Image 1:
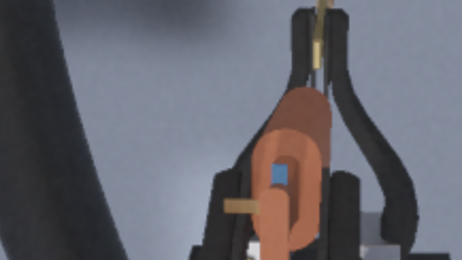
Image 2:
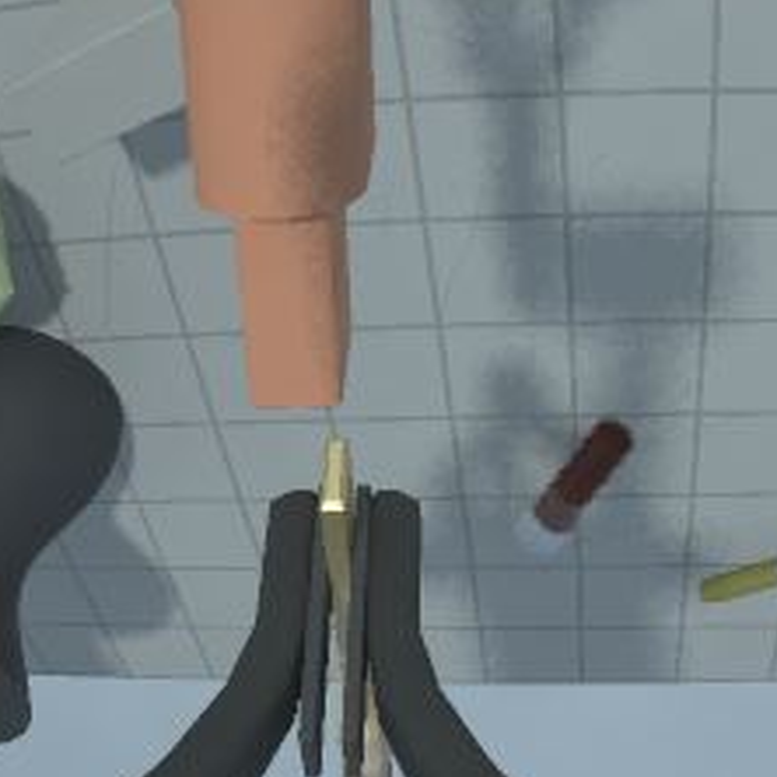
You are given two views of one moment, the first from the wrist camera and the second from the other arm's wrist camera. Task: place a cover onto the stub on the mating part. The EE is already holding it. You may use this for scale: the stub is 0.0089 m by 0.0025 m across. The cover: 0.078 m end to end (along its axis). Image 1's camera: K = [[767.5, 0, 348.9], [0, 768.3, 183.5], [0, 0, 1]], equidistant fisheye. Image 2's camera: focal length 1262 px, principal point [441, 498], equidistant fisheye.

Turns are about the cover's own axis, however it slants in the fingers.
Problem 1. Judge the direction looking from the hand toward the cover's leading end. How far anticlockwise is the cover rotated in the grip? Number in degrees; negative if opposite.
0
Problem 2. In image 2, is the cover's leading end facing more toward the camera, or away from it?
Away
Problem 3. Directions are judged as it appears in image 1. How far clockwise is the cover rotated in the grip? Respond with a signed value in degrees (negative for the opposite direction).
0
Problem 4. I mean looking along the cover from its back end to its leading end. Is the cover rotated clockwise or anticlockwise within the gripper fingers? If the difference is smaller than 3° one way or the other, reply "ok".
ok
